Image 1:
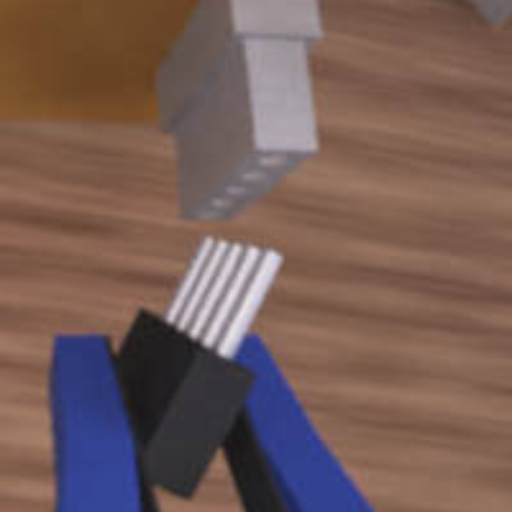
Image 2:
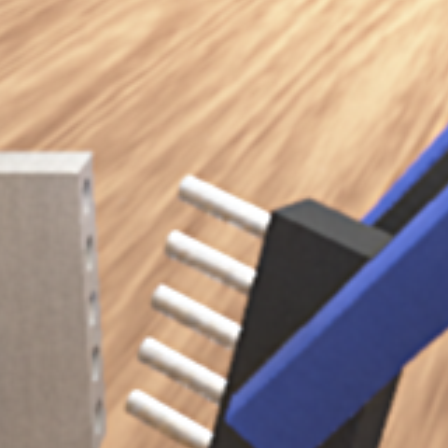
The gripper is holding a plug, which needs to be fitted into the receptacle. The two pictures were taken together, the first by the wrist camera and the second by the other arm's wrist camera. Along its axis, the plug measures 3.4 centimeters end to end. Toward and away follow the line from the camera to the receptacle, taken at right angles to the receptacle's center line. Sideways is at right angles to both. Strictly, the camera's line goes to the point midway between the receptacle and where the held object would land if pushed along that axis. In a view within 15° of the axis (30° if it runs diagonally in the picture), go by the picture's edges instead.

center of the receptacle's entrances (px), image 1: (241, 189)
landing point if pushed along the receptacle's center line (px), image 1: (233, 184)
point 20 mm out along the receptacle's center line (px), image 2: (239, 311)
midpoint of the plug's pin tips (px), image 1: (238, 245)
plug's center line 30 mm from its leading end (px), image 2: (346, 398)
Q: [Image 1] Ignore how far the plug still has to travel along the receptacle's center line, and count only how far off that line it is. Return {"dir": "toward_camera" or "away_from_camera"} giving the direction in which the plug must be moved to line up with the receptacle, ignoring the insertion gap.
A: {"dir": "away_from_camera"}
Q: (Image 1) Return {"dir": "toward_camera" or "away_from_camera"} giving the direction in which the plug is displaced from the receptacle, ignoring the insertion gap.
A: {"dir": "toward_camera"}
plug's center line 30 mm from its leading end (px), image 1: (146, 423)
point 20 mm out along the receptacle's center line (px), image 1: (250, 318)
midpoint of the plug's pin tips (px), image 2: (157, 297)
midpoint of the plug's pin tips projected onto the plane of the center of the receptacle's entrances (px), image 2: (88, 296)
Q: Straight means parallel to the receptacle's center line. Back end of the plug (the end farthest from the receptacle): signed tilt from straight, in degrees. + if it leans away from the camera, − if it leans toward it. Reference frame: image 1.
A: 6°
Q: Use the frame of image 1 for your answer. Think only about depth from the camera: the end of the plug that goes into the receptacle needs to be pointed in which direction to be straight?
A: Away from the camera
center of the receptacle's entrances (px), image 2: (92, 308)
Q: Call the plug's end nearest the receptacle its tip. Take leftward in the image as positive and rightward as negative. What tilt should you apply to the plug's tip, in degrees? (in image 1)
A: 30°
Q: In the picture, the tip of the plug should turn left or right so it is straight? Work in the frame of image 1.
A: left
